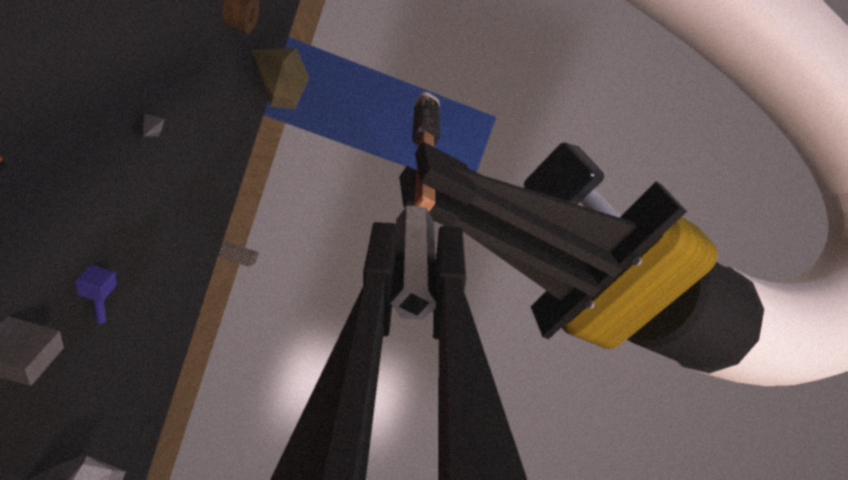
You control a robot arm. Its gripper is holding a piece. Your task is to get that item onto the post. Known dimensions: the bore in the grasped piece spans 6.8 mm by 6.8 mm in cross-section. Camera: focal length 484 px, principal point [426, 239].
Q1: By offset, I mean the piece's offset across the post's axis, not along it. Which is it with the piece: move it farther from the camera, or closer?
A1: Move it farther from the camera, 5.2 mm.
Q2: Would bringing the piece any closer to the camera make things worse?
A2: Yes
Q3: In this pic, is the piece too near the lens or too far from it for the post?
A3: Too near
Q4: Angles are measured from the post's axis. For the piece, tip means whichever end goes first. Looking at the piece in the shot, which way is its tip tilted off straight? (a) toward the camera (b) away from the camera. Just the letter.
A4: a
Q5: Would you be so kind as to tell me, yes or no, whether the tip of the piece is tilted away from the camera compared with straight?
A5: No
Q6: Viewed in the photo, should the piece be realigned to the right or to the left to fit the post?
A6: Right
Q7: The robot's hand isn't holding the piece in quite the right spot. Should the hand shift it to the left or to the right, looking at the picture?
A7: It should shift it to the right.
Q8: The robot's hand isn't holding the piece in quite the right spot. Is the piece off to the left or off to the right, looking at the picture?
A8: It's off to the left.
